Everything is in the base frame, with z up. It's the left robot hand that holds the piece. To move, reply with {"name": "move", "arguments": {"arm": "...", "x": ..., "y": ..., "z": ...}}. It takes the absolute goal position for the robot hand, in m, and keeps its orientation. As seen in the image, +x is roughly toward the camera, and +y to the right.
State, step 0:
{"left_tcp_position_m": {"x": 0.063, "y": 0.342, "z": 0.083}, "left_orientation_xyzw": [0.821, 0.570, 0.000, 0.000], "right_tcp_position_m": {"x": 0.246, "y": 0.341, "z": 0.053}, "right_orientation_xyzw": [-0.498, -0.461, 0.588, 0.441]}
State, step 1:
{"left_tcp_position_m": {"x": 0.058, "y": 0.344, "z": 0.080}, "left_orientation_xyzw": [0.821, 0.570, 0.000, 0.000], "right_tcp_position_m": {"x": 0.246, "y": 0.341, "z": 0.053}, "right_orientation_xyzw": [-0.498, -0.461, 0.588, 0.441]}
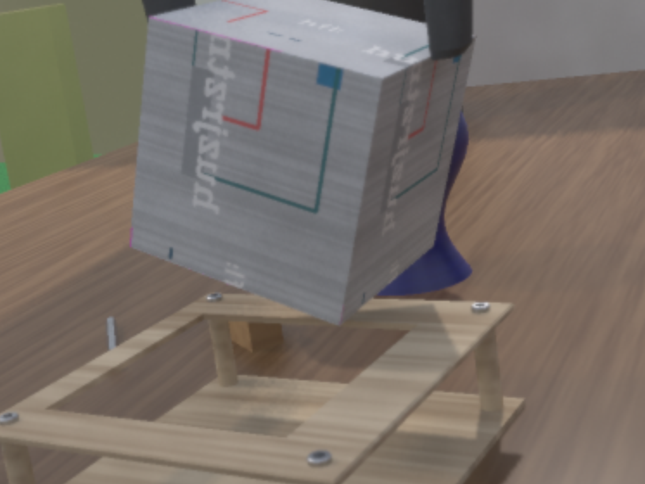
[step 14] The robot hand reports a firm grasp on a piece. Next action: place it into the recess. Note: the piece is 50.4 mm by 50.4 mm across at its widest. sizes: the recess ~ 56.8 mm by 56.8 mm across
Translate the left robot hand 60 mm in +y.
{"name": "move", "arguments": {"arm": "left", "x": 0.058, "y": 0.404, "z": 0.080}}
